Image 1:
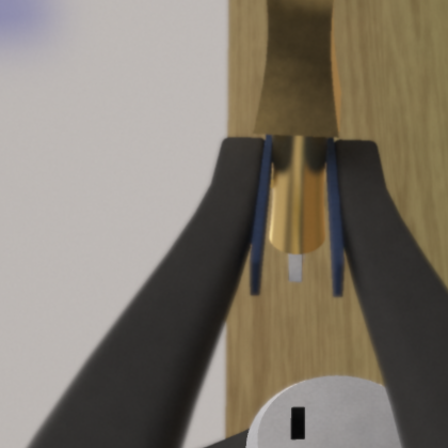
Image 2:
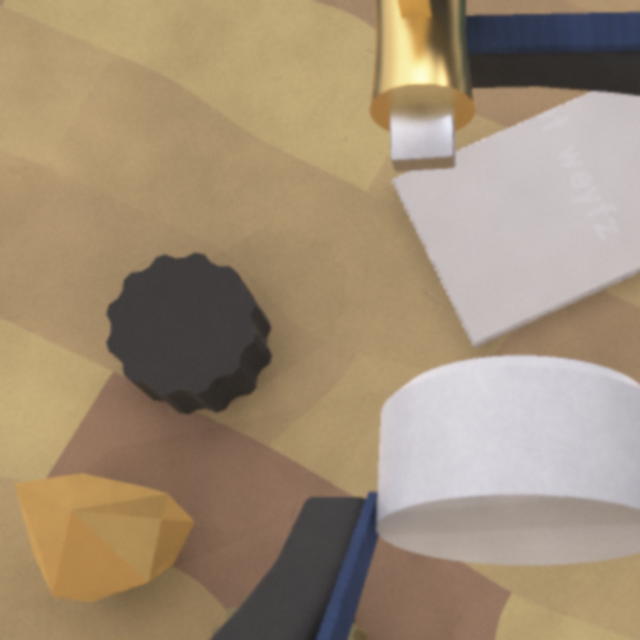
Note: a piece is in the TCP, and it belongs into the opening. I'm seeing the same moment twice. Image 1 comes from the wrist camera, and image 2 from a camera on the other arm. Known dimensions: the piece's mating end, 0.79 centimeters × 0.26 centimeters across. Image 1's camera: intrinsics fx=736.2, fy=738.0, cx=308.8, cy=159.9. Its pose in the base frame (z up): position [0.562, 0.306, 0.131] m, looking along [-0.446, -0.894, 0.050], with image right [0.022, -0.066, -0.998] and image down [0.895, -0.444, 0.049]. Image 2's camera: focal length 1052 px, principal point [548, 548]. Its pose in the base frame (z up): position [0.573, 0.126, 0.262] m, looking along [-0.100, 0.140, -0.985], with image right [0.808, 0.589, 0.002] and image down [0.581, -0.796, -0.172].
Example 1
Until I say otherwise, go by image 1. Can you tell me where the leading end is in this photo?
[296, 270]
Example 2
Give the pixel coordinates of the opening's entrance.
[297, 422]
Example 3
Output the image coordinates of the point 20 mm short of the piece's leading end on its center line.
[298, 174]
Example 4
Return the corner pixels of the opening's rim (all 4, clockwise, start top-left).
[291, 407], [305, 406], [305, 439], [290, 439]
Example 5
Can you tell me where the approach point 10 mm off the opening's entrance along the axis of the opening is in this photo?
[297, 384]
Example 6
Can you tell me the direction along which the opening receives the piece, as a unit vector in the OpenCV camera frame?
[0.01, 0.88, 0.47]
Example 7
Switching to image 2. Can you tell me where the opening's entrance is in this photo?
[500, 381]
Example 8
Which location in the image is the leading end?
[423, 164]
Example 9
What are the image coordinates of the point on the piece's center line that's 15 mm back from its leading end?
[421, 62]
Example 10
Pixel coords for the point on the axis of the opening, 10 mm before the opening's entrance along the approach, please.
[501, 303]
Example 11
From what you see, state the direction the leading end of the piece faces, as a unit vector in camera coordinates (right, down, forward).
[0.05, 0.96, -0.26]
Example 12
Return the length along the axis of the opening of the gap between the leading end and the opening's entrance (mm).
29
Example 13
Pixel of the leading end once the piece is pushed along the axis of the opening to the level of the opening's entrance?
[415, 381]
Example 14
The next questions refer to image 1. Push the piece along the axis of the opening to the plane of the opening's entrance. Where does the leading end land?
[299, 385]
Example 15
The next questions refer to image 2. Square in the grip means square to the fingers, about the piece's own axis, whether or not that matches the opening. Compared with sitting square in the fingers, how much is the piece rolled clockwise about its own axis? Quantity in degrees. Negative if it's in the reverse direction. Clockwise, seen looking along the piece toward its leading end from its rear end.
3
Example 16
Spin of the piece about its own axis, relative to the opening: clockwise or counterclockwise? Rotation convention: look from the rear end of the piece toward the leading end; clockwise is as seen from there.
clockwise
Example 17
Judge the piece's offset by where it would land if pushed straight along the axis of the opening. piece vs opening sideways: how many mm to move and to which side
10 mm, right
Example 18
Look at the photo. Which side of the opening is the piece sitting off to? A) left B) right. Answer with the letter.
A
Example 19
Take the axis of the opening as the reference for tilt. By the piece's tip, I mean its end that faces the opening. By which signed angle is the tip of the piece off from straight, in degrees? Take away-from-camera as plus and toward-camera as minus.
-2°
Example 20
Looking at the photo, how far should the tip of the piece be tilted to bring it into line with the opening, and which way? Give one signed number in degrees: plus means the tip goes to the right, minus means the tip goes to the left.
-3°
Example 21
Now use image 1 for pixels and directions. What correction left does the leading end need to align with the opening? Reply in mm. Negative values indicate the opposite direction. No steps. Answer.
0
